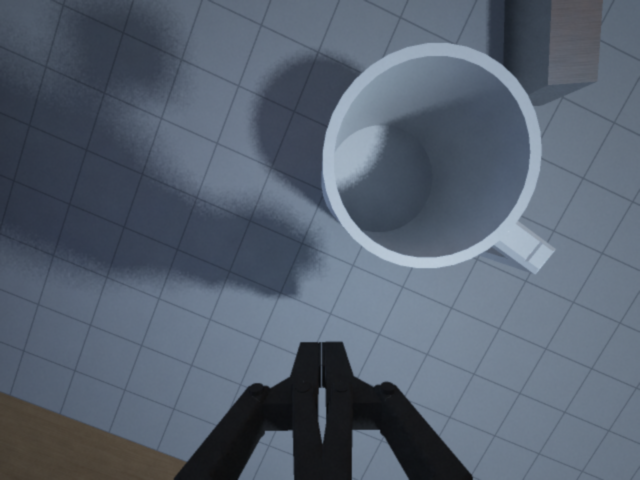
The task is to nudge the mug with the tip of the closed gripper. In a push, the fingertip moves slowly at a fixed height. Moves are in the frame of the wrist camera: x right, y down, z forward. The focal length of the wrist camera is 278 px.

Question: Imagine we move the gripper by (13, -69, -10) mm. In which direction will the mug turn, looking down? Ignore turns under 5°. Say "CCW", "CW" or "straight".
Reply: CW
